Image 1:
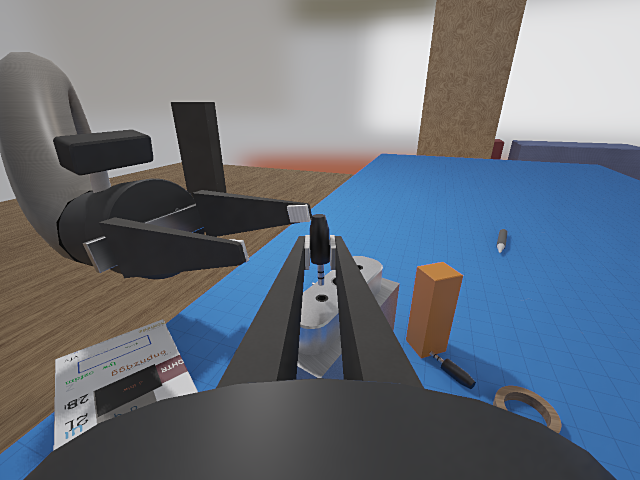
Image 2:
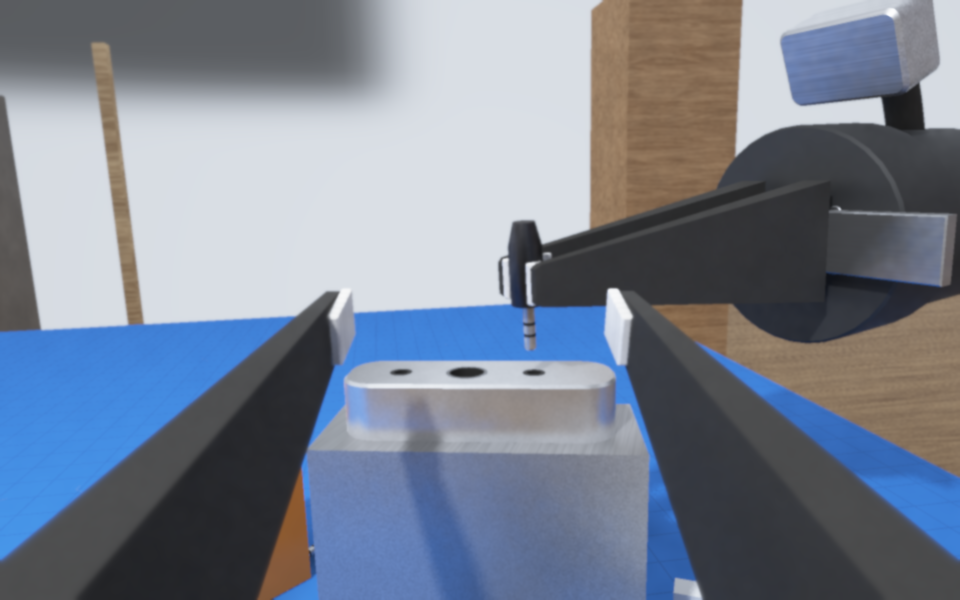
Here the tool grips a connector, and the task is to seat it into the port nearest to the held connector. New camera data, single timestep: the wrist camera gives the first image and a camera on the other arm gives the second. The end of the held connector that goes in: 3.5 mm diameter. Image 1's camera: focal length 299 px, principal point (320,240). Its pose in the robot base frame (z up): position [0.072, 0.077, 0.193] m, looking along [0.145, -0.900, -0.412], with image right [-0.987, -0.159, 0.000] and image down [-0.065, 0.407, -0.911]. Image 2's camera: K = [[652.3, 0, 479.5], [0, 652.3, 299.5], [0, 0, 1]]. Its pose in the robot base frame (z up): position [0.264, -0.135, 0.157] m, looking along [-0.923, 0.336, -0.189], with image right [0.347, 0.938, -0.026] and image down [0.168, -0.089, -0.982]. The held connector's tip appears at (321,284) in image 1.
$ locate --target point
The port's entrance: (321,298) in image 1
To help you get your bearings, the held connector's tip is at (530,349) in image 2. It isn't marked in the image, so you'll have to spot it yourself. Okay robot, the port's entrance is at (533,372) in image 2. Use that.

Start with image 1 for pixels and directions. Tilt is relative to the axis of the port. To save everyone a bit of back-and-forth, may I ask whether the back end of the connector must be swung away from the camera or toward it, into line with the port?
Toward

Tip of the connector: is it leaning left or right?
Right.

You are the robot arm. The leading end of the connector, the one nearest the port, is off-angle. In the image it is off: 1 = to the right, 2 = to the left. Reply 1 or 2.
1
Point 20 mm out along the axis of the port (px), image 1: (322,265)
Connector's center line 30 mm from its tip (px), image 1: (319,231)
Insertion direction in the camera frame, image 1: [0.00, 0.91, 0.41]
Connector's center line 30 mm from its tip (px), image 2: (525,249)
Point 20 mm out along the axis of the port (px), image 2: (533,307)
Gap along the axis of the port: 7.5 mm
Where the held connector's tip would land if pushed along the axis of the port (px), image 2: (530,373)
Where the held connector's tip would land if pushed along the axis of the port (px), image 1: (321,296)

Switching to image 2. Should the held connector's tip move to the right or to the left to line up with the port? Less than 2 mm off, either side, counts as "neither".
neither

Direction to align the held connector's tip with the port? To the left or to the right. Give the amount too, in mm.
Right, 0.9 mm
